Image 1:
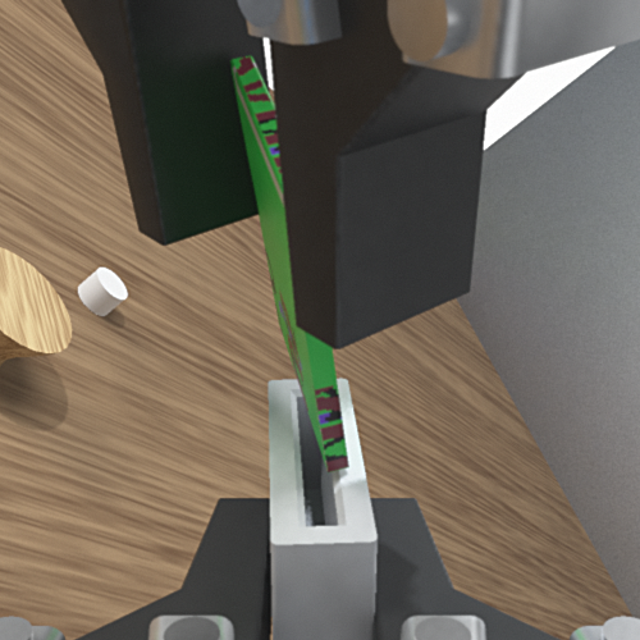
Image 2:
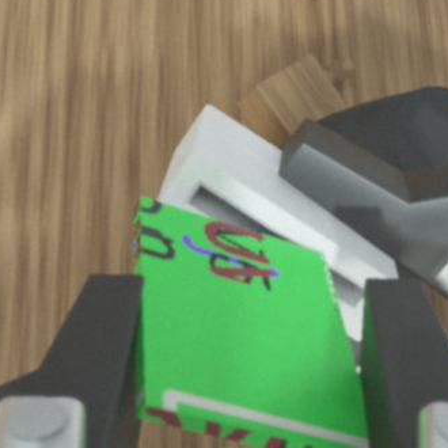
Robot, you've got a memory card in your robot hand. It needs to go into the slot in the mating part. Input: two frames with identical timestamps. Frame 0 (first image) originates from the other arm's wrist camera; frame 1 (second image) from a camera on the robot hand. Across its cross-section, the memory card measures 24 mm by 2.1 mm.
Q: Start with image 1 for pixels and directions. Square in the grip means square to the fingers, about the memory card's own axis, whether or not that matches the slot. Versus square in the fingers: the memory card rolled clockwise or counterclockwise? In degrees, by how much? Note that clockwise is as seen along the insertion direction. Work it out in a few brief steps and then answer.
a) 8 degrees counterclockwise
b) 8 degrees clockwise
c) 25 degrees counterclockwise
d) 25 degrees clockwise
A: Across its leading end, its midline runs from (301, 392) to (320, 387)
Square in the fingers, that would run from (303, 394) to (318, 385)
So it's rolled about 25° clockwise
=> d

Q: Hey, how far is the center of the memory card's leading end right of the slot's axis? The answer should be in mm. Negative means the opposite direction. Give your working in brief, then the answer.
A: Leading end at (311, 389), slot at (314, 448)
Gap along the axis ≈ 3.2 mm
Pushed straight in, it lands at (311, 416)
Its miss has a component of 4.0 px left
Scale that way ≈ 9.75 px/mm
Offset = 4.0 / 9.75 = 0.4 mm
=> -0.4

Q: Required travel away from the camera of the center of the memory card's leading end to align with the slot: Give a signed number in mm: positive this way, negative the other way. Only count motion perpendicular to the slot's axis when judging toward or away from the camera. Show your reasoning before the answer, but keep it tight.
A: Image 1: leading end at (311, 389), slot at (314, 448)
Image 2: leading end at (231, 231), slot at (278, 249)
Let g be the gap along the axis, d the offset away from image 1's camera, and s the offset to the right in image 1
s ≈ -0.4 mm
In image 1 it looks 6.1 mm out along the axis: 0.86 g + 0.51 d = 6.1
In image 2 it looks -5.6 mm across the axis (right is positive): -0.81 d + 0.59 s = -5.6
Solving: g = 3.2 mm, d = 6.6 mm
=> -6.6

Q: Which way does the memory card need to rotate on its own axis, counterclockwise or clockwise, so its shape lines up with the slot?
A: Clockwise

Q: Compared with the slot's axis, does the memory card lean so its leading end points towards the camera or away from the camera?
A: Away

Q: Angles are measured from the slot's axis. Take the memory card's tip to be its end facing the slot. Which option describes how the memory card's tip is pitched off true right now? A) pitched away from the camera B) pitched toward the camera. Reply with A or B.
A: A

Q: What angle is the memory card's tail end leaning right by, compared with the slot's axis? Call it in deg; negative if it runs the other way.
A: -7
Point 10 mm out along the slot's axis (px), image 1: (315, 357)
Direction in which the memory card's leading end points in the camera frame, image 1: [0.12, 0.77, 0.62]
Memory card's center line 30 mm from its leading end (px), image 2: (261, 424)
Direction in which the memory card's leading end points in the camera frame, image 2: [-0.12, -0.49, 0.86]
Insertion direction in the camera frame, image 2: [0.02, -0.25, 0.97]
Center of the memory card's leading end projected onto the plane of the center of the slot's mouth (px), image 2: (233, 221)
